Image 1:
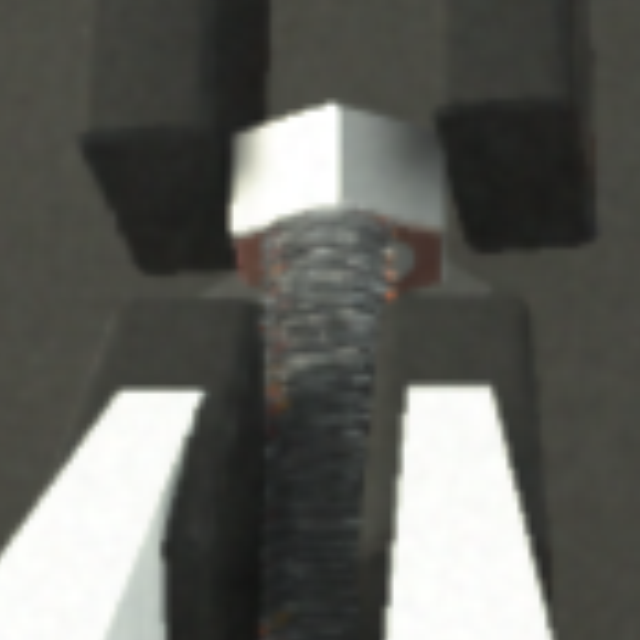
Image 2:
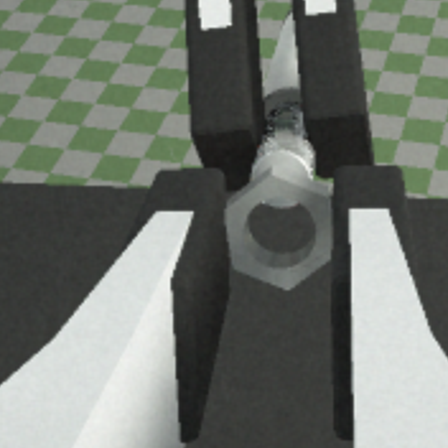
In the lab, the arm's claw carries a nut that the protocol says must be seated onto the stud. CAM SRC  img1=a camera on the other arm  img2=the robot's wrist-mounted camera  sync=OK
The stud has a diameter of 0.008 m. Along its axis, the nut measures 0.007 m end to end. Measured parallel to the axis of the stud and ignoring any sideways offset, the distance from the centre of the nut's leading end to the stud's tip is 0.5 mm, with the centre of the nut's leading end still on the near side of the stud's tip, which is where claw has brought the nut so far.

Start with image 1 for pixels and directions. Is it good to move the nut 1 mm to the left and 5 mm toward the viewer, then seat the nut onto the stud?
Not yet. Swing the nut's back end 3° away from the viewer, pivoting on its leading end. Then make that move, and push it straight on.
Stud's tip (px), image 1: (328, 229)
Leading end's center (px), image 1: (341, 260)
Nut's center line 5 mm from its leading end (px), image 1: (342, 186)
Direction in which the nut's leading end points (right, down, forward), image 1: [0.00, 0.91, -0.41]
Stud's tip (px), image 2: (281, 180)
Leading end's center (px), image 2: (282, 219)
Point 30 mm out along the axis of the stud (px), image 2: (267, 255)
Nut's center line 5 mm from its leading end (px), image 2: (280, 229)
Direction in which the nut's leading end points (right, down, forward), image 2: [0.02, -0.18, 0.98]
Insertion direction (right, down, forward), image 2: [0.02, -0.24, 0.97]
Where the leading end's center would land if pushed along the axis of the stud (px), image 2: (282, 218)
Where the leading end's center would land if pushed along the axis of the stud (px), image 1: (341, 267)
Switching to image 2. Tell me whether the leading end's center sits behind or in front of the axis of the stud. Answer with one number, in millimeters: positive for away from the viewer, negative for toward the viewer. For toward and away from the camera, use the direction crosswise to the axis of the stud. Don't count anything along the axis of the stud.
5
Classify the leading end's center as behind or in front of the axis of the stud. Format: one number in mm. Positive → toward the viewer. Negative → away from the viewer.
-5
